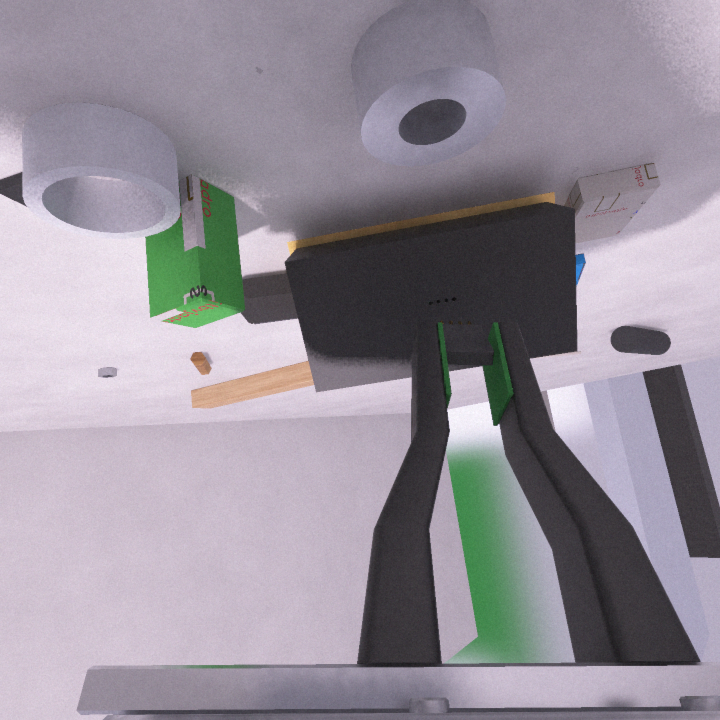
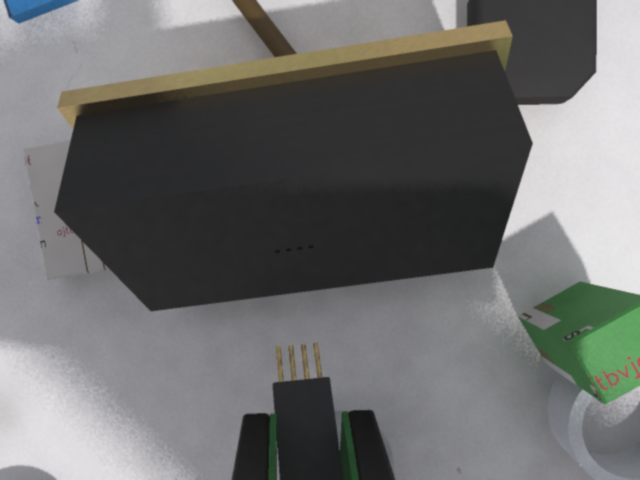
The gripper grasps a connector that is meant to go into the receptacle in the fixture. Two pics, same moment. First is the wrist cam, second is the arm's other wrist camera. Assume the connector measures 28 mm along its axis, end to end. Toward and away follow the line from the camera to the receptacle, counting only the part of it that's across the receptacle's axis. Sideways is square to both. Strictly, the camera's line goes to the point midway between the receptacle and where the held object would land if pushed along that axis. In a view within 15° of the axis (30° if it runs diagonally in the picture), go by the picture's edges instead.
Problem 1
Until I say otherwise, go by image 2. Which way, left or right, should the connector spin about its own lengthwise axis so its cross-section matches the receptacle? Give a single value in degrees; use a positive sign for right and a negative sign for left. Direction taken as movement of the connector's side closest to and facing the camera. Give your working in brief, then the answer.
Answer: Across its leading end, its midline runs from (276, 347) to (317, 343)
Matched to the receptacle, that would run from (276, 348) to (317, 341)
So it's rolled about 10° right
Answer: -10

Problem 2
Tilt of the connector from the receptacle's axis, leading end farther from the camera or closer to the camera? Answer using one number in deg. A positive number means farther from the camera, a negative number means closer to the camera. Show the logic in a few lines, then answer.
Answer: Leading end at (296, 345)
20 mm back along its center line: (308, 448)
If it were straight, that would be at (303, 448)
The difference has a component of 0.5 px farther from the camera
At about 1.09 px/mm, that's 0.5 / 1.09 = 0.5 mm
Its rear end leans asin(0.5 / 20) = 1° that way, so its leading end points closer to the camera
Answer: -1

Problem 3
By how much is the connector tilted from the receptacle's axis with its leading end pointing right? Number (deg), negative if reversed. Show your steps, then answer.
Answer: Leading end at (296, 345)
20 mm back along its center line: (308, 448)
If it were straight, that would be at (303, 448)
The difference has a component of 5.0 px right
At about 5.47 px/mm, that's 5.0 / 5.47 = 0.9 mm
Its rear end leans asin(0.9 / 20) = 3° that way, so its leading end points left
Answer: -3

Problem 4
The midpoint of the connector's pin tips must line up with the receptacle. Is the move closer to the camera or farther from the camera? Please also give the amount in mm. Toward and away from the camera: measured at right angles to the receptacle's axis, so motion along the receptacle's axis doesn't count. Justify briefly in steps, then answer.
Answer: Image 2: leading end at (296, 345), receptacle at (294, 249)
Image 1: leading end at (455, 322), receptacle at (442, 301)
Let g be the gap along the axis, d the offset away from image 2's camera, and s the offset to the right in image 2
s ≈ -0.7 mm
In image 2 it looks 19.4 mm out along the axis: 0.85 g + 0.52 d = 19.4
In image 1 it looks 6.9 mm out along the axis: 0.3 g - 0.86 d - 0.41 s = 6.9
Solving: g = 22.7 mm, d = 0.2 mm
Answer: closer, 0.2 mm
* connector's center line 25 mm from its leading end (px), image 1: (466, 353)
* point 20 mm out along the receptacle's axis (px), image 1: (451, 319)
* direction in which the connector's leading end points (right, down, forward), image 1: [0.07, -0.36, 0.93]
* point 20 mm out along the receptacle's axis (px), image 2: (299, 332)
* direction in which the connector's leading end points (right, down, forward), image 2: [-0.12, -0.85, 0.51]
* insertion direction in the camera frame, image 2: [-0.08, -0.84, 0.53]
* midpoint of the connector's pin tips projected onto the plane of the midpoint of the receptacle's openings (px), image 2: (291, 249)
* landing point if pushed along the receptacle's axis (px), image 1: (444, 300)
